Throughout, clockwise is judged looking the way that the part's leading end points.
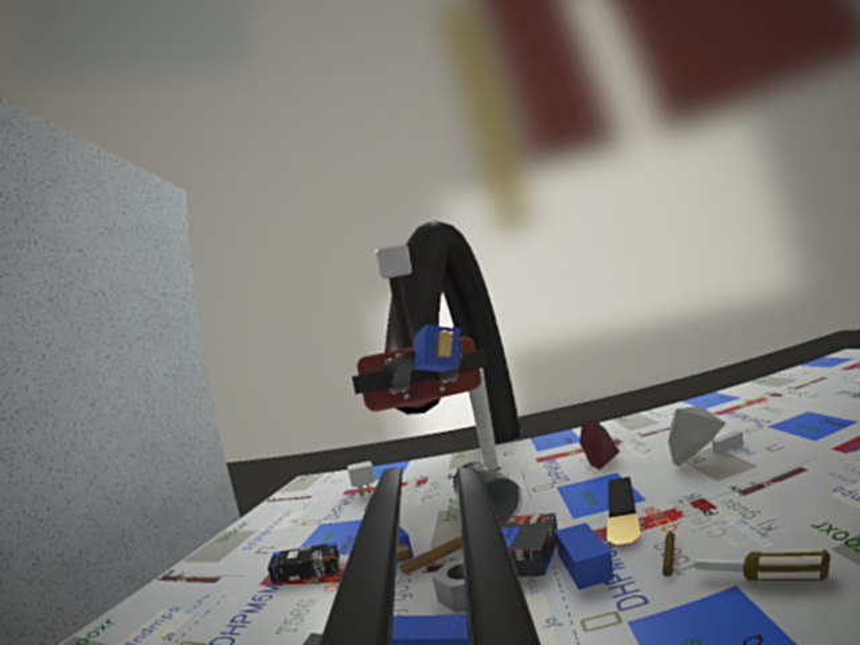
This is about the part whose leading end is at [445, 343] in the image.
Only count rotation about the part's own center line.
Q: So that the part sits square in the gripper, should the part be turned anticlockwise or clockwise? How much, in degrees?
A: 17° clockwise
